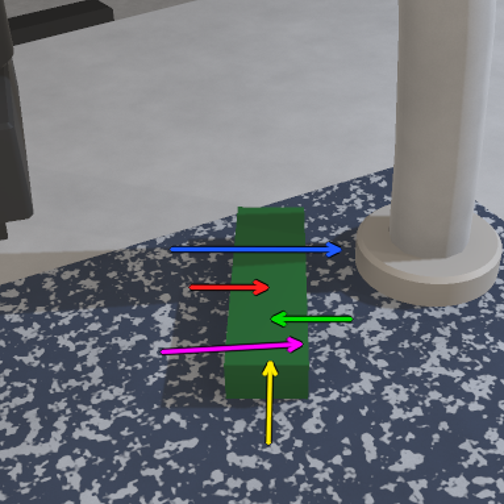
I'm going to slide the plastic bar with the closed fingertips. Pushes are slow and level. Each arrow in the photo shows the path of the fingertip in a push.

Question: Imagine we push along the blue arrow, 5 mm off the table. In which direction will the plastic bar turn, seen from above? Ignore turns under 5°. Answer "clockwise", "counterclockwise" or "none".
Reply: clockwise
